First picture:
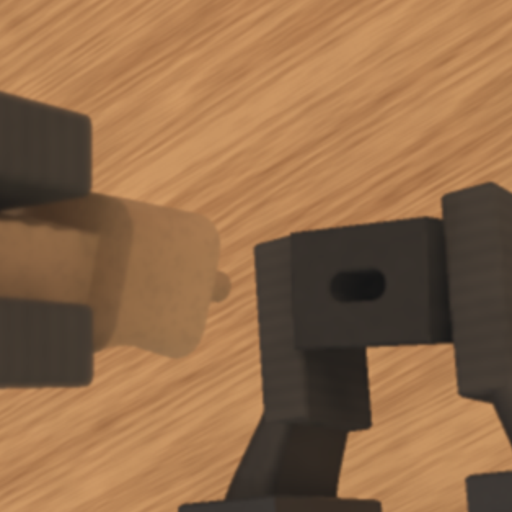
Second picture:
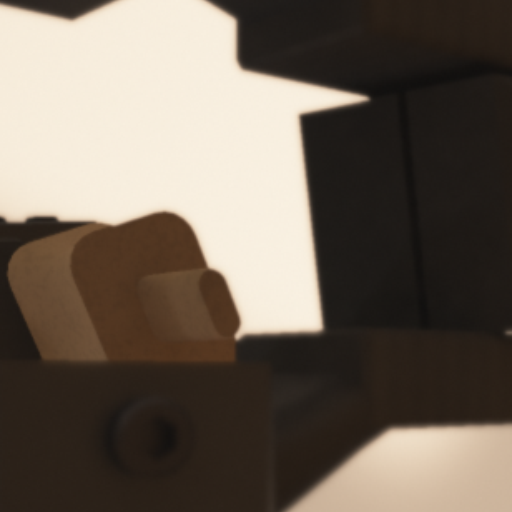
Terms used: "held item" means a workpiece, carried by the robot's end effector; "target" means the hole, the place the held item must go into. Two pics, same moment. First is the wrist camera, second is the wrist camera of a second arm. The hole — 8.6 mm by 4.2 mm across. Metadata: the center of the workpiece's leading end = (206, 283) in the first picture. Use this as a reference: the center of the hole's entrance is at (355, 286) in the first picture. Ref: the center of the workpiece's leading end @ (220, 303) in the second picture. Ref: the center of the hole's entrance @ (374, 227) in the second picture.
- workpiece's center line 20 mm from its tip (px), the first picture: (90, 268)
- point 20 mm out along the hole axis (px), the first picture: (272, 281)
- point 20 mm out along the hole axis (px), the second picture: (242, 243)
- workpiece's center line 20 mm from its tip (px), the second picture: (121, 312)
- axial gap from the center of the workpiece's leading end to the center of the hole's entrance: 25 mm
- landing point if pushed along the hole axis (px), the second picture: (382, 290)
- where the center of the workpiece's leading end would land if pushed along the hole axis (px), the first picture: (316, 288)
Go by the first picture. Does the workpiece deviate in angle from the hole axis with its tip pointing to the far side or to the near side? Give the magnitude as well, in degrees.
1° to the near side
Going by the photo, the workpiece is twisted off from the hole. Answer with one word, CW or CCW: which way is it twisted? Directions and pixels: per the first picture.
CW
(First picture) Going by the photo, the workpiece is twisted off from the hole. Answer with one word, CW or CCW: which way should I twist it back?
CCW
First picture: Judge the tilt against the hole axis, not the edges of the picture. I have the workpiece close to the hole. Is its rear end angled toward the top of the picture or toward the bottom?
Top
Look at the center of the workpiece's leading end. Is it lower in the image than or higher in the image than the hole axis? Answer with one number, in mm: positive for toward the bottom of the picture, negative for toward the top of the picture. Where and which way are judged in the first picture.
+1
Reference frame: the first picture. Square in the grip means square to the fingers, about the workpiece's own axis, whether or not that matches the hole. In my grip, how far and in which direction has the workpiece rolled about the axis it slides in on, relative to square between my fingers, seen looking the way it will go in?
16° clockwise
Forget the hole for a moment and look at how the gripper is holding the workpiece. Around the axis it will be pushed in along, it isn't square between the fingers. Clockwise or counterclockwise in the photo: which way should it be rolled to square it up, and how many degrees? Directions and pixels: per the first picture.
counterclockwise, 16 degrees
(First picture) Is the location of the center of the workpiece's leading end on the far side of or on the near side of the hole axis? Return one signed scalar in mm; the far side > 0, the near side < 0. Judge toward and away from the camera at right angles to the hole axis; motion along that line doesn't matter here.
+6
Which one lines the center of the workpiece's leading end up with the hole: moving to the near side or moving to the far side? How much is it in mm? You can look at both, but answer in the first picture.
6 mm to the near side
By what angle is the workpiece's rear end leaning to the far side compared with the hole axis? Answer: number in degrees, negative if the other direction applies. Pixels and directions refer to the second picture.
+3
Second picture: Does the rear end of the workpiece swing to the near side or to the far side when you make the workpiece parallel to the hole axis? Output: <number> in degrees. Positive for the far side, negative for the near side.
-3
